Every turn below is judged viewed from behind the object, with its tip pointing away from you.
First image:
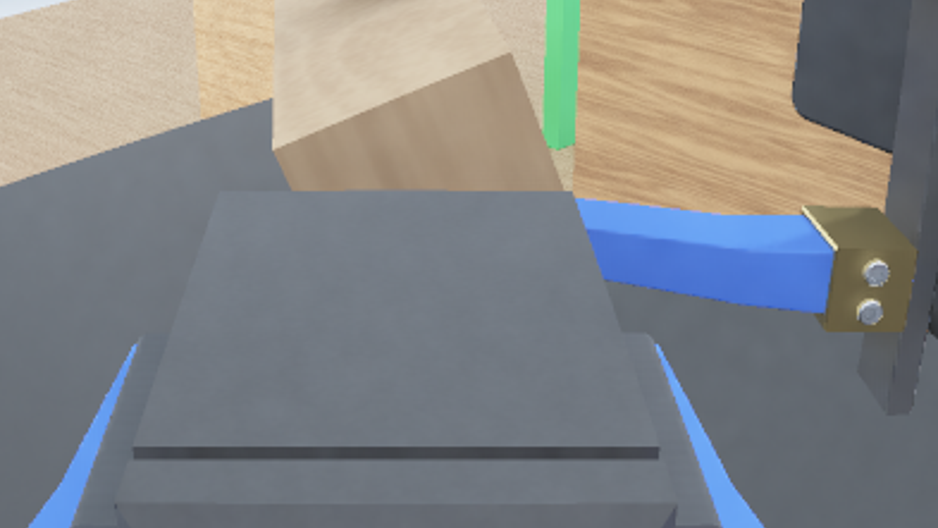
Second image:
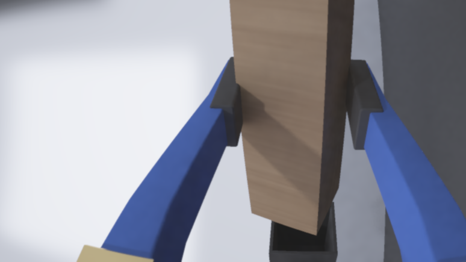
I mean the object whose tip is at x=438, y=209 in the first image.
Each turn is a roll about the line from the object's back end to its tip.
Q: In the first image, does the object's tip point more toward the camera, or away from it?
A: toward

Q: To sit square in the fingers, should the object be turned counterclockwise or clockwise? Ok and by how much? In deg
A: 22° counterclockwise
